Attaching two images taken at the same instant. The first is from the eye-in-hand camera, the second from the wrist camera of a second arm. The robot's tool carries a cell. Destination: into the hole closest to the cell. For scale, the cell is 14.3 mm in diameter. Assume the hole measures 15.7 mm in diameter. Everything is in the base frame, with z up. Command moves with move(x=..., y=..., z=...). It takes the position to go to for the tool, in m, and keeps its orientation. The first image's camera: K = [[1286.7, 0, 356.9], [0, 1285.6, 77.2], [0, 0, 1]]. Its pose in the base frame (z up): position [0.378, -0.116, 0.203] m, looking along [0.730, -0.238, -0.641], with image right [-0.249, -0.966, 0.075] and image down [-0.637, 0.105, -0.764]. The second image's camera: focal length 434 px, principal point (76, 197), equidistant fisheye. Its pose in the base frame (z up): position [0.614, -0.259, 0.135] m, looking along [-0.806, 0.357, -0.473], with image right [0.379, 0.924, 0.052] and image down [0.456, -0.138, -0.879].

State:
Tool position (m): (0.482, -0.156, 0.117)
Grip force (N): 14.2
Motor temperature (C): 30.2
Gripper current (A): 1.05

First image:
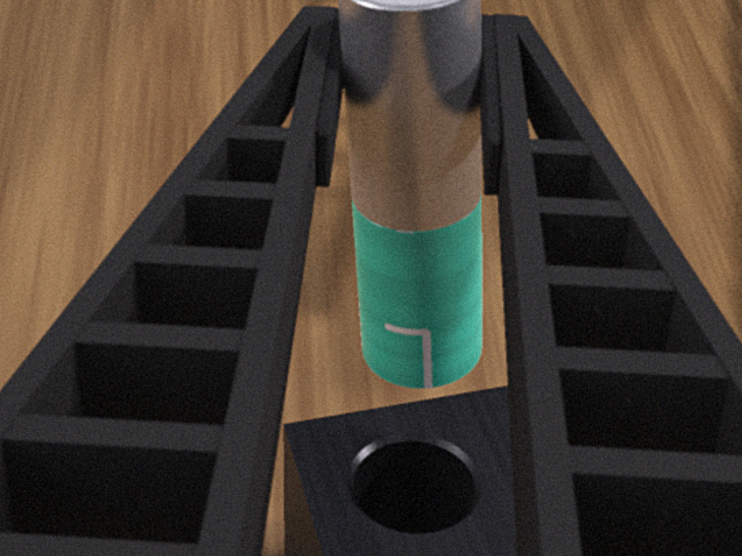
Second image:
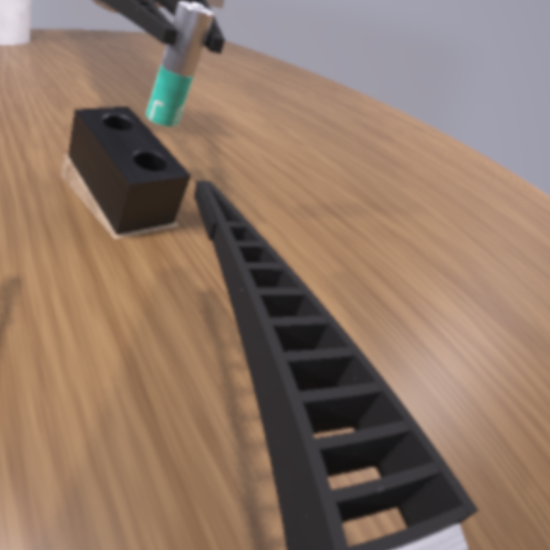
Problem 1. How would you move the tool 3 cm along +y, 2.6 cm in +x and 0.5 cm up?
move(x=0.508, y=-0.126, z=0.122)
